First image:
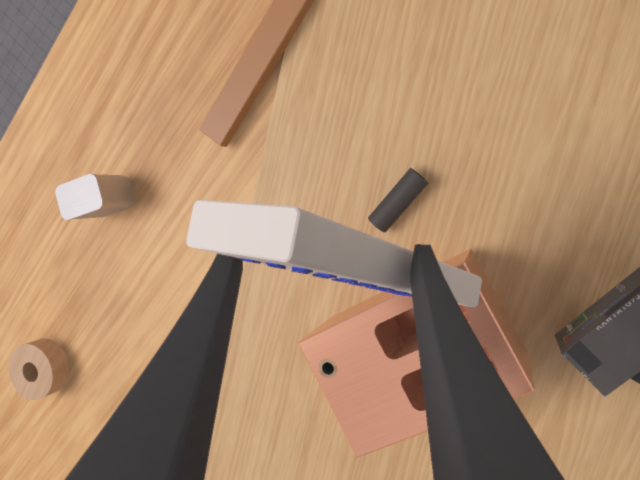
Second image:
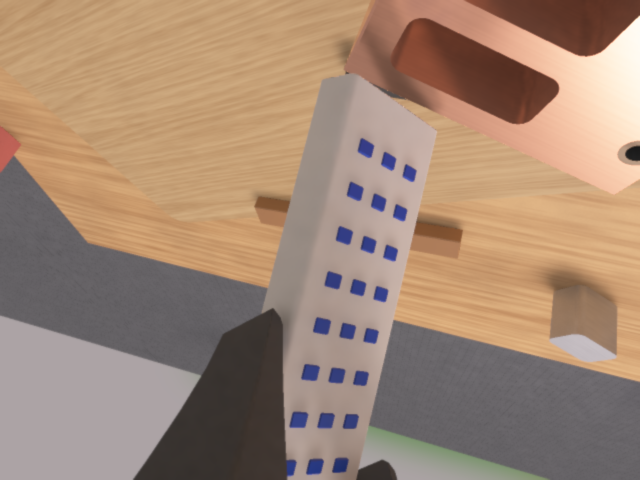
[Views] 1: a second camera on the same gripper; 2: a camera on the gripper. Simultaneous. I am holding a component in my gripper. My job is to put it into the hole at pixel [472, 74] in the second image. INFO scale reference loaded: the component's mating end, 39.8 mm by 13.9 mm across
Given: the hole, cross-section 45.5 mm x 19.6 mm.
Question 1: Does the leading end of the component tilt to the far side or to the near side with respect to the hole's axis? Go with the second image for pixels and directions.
near side

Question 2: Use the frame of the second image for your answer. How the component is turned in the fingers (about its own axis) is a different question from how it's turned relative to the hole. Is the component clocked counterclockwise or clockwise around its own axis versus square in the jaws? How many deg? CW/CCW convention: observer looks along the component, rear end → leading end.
clockwise, 10.3°

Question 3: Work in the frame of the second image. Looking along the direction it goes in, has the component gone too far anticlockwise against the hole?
No

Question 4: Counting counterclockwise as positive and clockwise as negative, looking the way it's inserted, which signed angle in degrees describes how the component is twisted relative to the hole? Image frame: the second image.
-33.7°

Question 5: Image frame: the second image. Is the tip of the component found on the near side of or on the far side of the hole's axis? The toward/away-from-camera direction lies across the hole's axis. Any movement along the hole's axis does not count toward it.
far side

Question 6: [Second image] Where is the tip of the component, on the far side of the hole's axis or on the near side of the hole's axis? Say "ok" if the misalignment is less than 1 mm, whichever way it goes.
far side
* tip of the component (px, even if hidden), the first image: [437, 285]
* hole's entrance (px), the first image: [420, 326]
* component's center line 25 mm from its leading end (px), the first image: [413, 278]
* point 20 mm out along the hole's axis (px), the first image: [414, 337]
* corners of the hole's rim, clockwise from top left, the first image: [370, 327], [453, 288], [473, 325], [389, 362]
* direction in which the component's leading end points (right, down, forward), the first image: [0.59, 0.18, 0.79]
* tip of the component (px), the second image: [382, 106]
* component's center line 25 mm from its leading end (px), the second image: [362, 188]
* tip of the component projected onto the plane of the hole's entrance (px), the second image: [390, 83]
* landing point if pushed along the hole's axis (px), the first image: [440, 282]

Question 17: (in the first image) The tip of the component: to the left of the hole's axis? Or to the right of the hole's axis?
right

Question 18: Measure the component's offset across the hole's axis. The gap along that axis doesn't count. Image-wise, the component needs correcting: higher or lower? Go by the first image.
Lower
